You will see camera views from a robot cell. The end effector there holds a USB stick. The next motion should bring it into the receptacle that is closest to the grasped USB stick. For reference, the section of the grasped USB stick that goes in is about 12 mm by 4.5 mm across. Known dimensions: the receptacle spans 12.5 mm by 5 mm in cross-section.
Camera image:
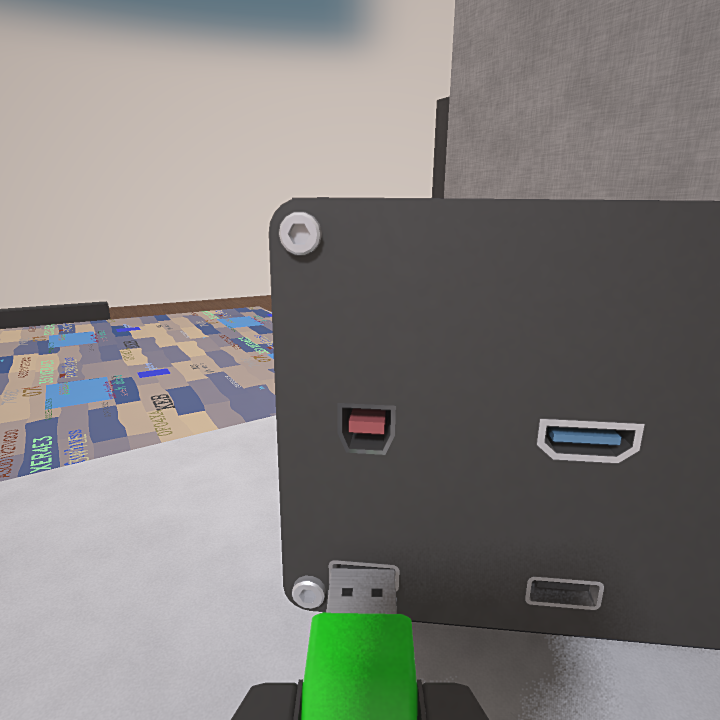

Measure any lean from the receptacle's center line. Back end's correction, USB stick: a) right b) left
b

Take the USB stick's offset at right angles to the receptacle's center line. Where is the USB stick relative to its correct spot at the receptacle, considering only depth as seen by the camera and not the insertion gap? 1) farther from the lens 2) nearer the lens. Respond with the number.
2

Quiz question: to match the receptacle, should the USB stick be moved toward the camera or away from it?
Away from it

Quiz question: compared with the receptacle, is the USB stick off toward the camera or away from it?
Toward it

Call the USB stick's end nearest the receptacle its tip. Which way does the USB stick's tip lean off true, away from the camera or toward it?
Toward

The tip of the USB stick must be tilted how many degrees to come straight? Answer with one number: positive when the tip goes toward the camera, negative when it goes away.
-4°
